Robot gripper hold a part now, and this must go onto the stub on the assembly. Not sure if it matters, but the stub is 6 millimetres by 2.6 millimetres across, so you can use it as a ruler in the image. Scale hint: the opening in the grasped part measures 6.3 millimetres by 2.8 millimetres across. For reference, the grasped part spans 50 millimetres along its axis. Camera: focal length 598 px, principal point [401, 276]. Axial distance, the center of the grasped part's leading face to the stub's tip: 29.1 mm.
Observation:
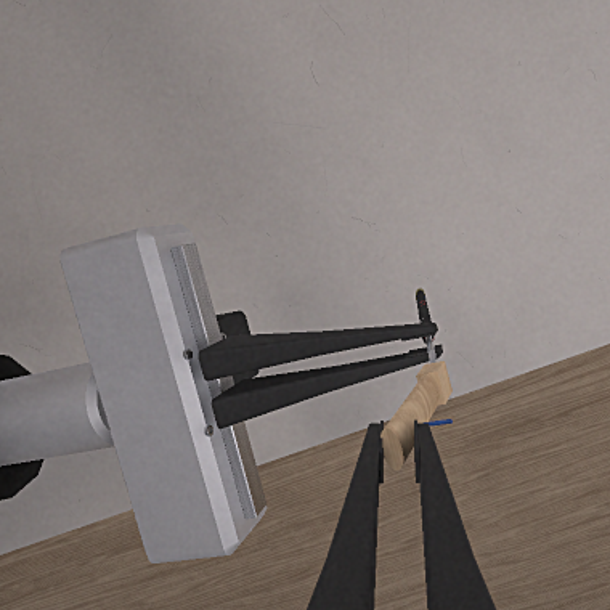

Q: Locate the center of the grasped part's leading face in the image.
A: [438, 377]
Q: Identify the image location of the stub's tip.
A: [432, 357]
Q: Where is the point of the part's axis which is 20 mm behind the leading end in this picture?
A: [422, 401]
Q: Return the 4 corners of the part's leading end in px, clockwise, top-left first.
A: [423, 364], [444, 360], [453, 391], [432, 394]
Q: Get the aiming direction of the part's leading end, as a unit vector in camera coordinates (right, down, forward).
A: [0.28, -0.18, 0.94]
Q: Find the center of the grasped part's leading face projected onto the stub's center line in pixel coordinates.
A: [437, 381]
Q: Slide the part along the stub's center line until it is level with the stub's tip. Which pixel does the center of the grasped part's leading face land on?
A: [433, 354]
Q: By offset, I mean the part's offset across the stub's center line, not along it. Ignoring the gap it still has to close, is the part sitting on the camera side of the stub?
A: Yes
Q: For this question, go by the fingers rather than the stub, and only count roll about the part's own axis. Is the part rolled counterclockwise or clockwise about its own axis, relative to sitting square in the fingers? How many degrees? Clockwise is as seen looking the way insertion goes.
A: 15° counterclockwise
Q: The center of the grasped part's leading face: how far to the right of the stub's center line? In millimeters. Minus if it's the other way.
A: +1
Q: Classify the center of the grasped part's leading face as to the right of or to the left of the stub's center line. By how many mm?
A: 1 mm right
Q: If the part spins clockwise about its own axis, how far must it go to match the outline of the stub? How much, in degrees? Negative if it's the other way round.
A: +11
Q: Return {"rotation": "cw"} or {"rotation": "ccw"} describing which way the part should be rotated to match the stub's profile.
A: {"rotation": "cw"}
